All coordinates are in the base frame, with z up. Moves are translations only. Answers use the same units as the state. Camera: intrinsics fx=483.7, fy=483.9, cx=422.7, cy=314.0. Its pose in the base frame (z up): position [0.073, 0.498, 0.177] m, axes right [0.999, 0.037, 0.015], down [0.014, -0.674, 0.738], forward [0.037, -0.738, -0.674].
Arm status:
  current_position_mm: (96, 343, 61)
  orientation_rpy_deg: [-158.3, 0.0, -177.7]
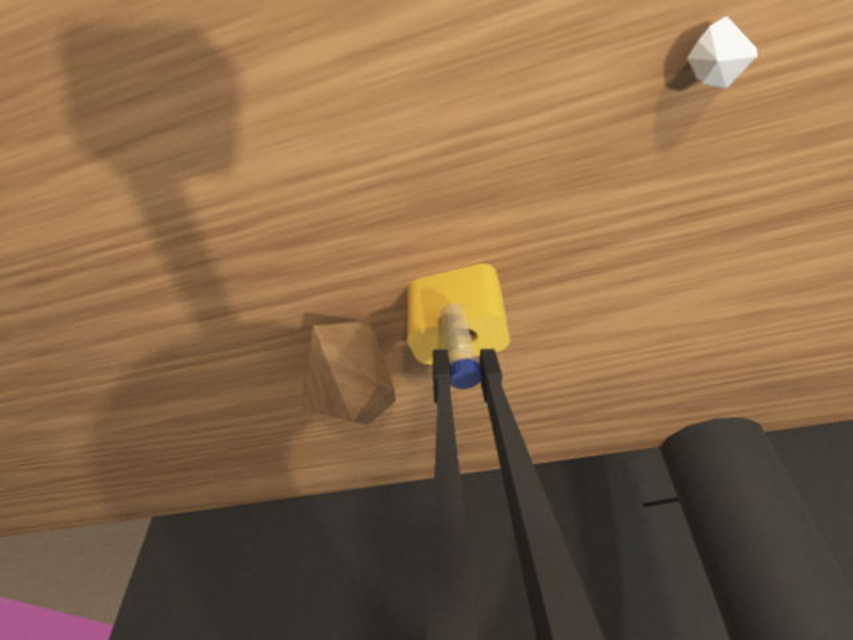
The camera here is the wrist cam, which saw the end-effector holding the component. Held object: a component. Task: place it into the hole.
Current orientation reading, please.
[-158.3, 0.0, -177.7]

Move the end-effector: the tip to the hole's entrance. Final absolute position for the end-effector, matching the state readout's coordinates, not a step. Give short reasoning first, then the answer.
Now at (96, 343, 61)
Move by (7, -19, -1)
x: 96 + 7 = 103
y: 343 - 19 = 324
z: 61 - 1 = 60
Answer: (103, 324, 60)

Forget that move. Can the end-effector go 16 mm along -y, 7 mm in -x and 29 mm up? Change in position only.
(-7, -16, 29)
